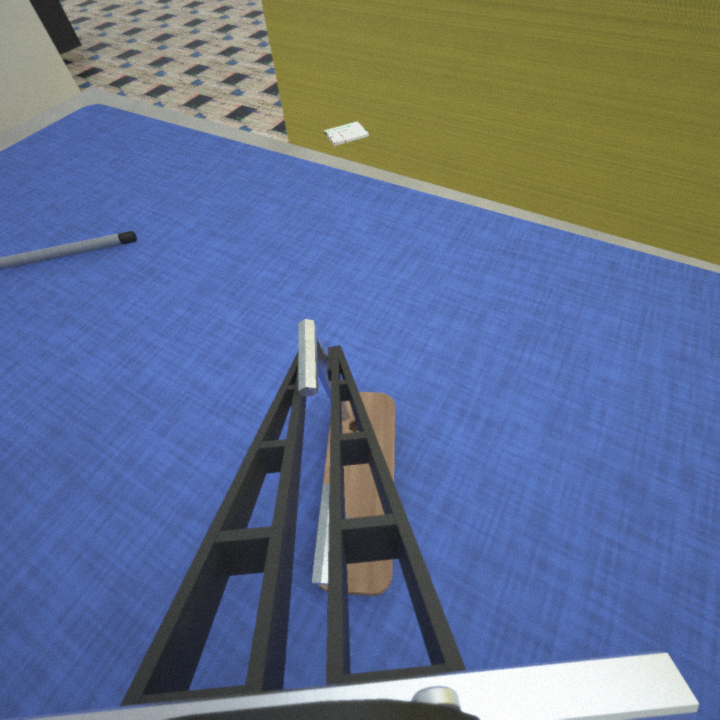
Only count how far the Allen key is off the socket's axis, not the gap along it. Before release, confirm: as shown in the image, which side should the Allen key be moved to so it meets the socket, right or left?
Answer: Right
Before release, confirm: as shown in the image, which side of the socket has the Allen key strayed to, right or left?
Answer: Left
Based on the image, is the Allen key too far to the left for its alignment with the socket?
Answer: Yes
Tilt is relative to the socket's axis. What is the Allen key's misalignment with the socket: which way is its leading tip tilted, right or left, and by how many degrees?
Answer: Right, 6 degrees
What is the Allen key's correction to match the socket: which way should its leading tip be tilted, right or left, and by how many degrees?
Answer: Left, 6 degrees
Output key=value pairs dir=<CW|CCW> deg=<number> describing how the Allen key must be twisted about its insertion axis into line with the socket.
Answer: dir=CW deg=9
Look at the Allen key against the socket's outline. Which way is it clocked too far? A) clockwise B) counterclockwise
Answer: B
